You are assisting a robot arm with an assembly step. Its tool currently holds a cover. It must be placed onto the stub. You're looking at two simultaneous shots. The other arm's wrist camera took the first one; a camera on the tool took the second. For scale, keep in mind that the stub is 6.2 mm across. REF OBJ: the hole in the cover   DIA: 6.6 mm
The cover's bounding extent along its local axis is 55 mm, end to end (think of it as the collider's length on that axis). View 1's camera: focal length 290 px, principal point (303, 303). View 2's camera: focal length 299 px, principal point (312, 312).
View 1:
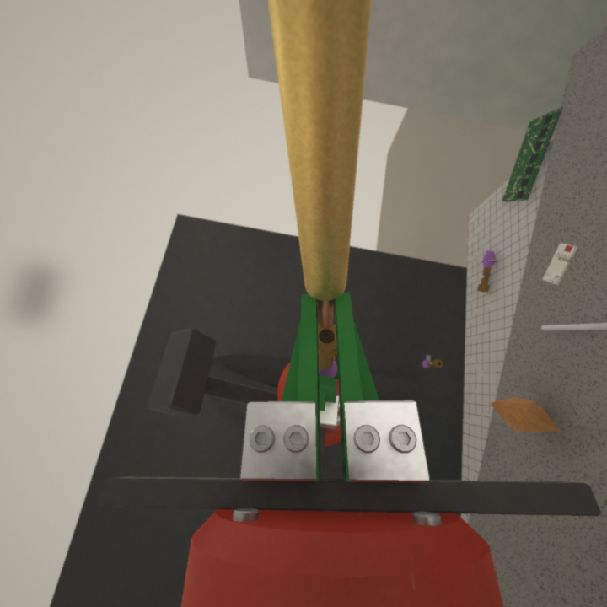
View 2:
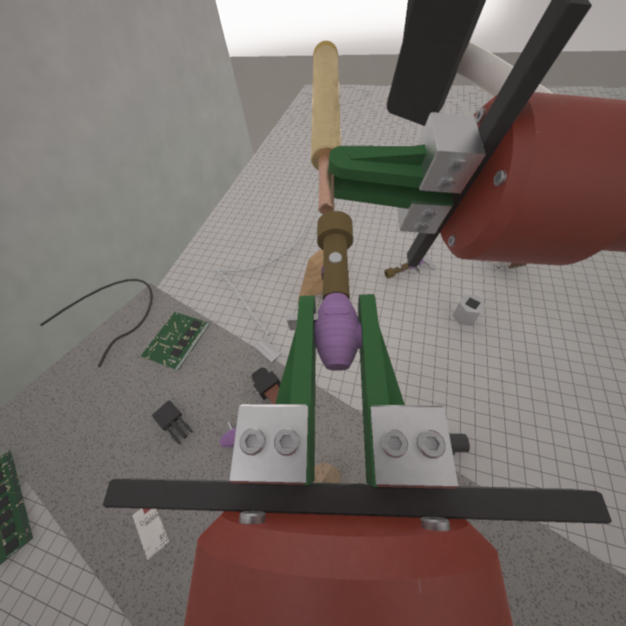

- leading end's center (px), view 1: (326, 336)
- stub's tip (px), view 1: (326, 322)
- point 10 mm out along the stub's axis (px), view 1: (326, 333)
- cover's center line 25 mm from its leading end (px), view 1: (325, 356)
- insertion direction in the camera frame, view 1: [-0.08, -0.50, -0.86]
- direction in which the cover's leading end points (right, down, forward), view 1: [-0.03, -0.50, -0.87]
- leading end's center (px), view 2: (334, 223)
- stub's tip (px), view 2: (326, 210)
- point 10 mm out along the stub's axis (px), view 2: (326, 230)
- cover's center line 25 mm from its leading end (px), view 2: (335, 279)
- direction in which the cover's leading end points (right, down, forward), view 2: [0.02, -0.89, 0.46]
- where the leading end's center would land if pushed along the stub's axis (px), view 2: (334, 210)
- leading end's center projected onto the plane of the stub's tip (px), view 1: (326, 329)
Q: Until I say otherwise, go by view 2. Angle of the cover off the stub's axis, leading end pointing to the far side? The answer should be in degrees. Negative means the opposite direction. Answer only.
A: 2.5
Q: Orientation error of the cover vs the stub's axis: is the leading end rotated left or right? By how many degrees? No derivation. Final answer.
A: 0.1° right
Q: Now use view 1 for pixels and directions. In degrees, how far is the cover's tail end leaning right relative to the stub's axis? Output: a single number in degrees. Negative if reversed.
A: -2.5
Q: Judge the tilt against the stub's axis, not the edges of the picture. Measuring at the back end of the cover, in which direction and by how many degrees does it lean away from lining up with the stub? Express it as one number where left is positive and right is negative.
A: +2.5°
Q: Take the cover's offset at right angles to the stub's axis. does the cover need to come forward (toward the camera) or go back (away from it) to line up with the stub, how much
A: back, 3 mm
